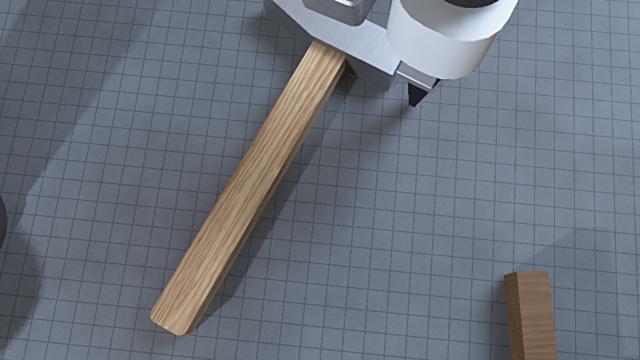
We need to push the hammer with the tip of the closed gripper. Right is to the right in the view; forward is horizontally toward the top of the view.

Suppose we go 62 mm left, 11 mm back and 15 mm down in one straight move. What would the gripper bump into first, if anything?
The table
